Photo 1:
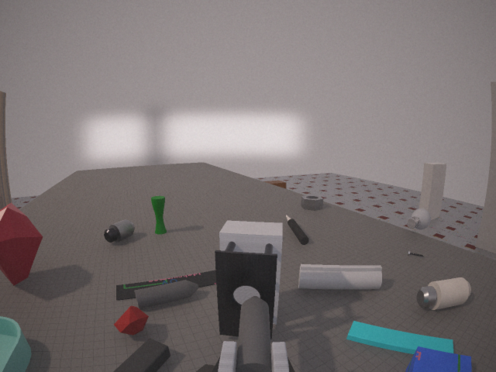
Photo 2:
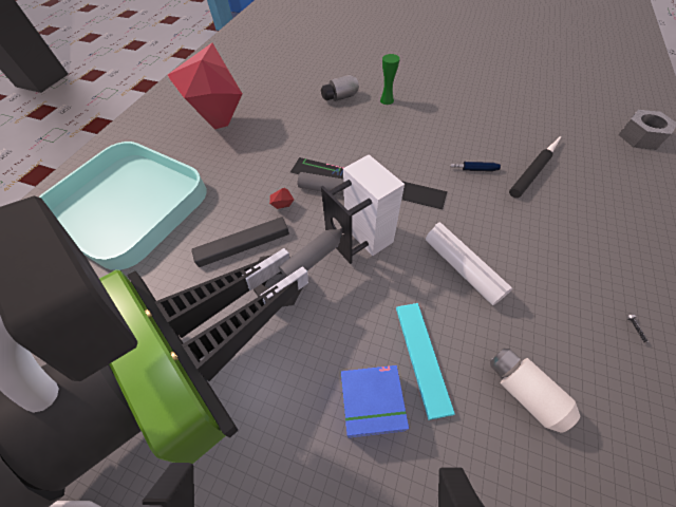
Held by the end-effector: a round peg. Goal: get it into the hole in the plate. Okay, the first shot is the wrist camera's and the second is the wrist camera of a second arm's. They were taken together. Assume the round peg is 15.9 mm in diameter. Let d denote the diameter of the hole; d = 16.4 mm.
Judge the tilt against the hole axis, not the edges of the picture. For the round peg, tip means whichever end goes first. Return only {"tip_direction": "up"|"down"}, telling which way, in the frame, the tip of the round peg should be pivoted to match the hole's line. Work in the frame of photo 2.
{"tip_direction": "down"}
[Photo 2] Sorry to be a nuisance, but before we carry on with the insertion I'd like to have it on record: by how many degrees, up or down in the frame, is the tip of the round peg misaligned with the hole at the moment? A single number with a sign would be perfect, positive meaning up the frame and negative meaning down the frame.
+6°
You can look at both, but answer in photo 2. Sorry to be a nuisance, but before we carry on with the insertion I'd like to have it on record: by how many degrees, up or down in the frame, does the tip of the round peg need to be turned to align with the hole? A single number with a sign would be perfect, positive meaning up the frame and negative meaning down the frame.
-6°
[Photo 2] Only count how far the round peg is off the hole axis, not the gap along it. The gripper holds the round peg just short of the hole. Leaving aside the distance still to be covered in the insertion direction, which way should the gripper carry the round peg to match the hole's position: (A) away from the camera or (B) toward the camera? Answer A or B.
A
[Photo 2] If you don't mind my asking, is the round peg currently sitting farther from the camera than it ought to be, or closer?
closer
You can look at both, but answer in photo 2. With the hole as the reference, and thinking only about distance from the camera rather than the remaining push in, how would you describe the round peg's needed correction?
Further from the camera
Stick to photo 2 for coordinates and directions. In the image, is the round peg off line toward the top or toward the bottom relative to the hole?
Toward the bottom
